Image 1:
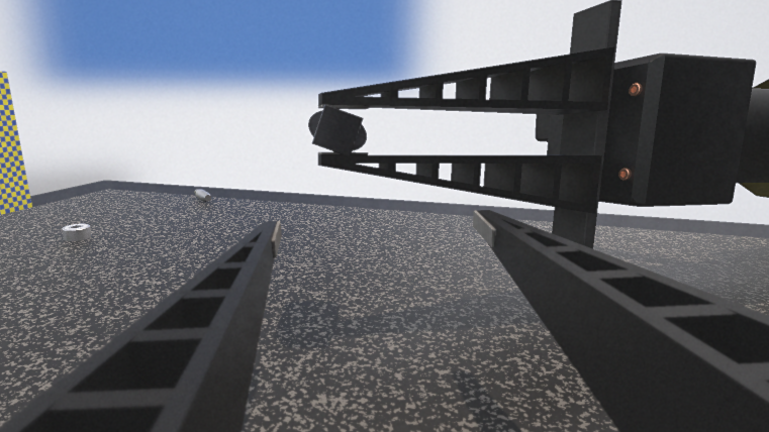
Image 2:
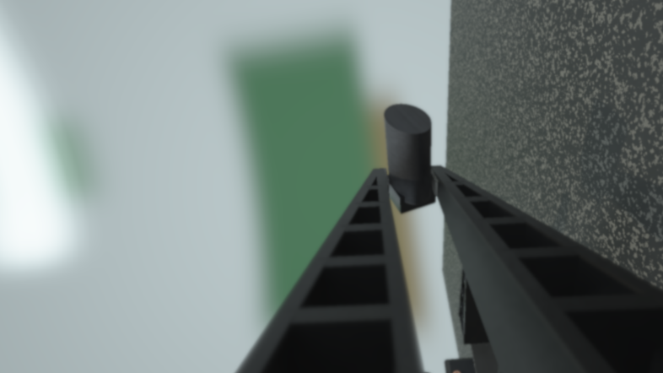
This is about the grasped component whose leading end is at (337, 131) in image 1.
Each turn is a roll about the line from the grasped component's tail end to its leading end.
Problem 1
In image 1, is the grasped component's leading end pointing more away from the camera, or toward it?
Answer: Toward
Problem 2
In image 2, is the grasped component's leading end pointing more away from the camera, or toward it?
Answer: Away
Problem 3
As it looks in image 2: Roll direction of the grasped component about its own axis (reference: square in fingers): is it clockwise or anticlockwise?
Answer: Anticlockwise
